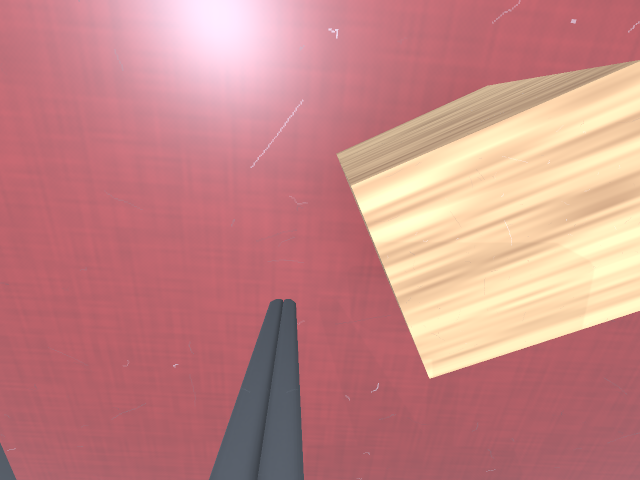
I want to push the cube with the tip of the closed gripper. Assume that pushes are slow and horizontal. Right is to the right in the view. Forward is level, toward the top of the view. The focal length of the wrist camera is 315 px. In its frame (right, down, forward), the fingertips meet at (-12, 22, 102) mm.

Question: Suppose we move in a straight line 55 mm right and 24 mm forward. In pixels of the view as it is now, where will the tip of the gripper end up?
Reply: (465, 237)

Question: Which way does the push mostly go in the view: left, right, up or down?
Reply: right

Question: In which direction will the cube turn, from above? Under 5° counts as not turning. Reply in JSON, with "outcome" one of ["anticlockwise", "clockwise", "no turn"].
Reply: {"outcome": "no turn"}
